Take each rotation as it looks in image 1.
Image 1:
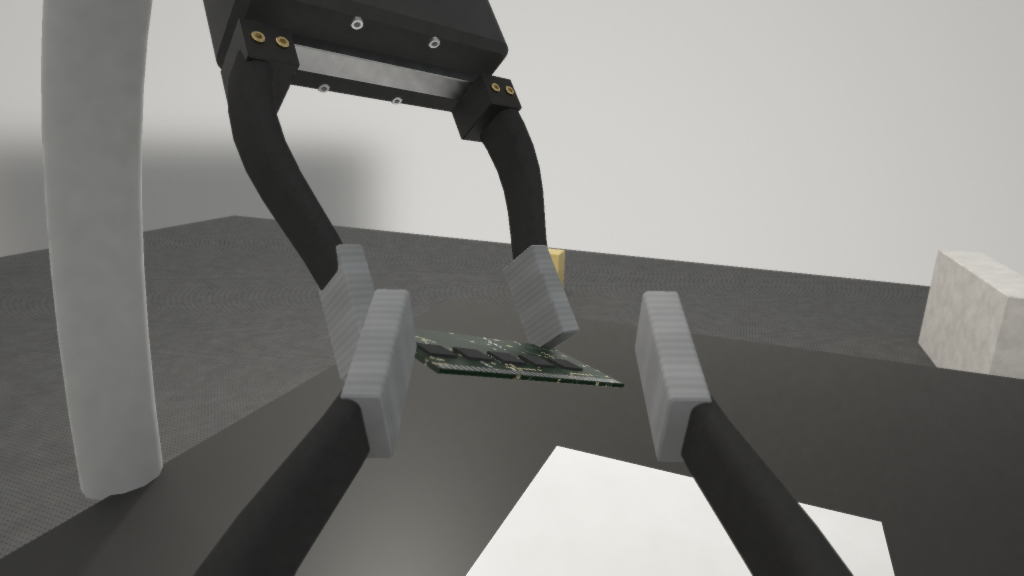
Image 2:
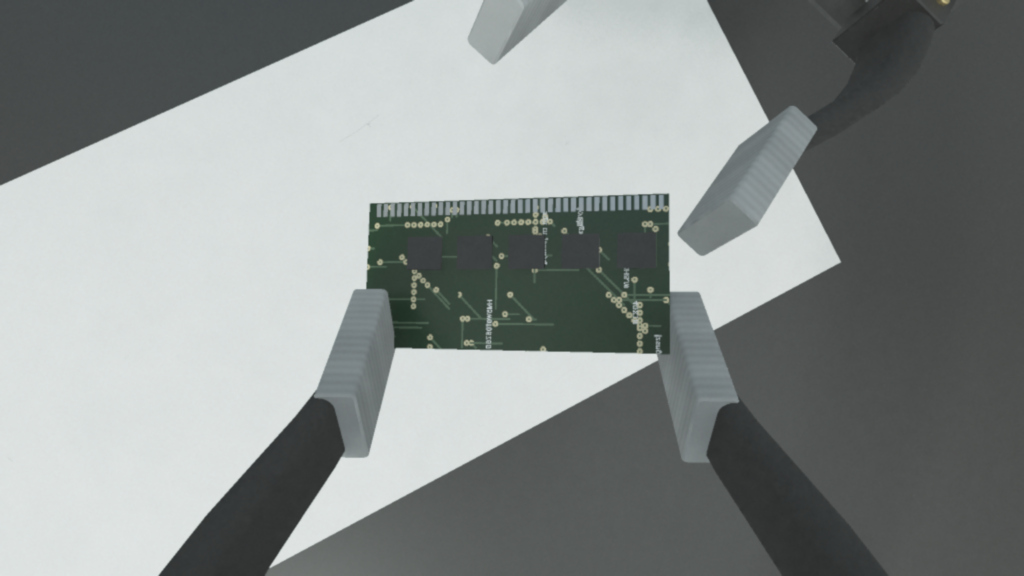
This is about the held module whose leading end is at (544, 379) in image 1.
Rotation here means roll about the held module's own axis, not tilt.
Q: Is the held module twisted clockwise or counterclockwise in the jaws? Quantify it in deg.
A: 11.5 degrees clockwise
